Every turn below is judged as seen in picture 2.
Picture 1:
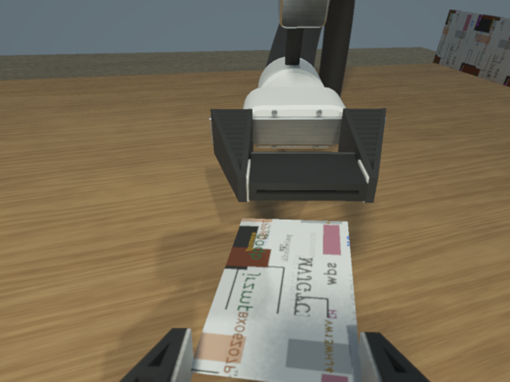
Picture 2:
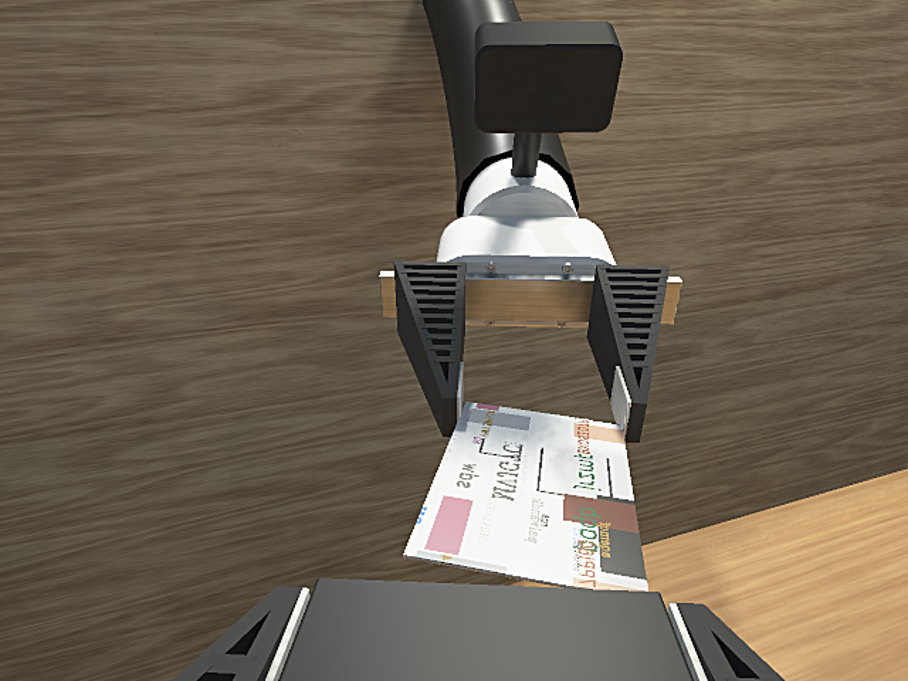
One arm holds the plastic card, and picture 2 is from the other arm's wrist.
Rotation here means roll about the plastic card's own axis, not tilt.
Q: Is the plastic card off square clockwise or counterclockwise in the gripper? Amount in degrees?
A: clockwise, 4 degrees
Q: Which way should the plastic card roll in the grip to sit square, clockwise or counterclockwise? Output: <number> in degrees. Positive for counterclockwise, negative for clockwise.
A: 4
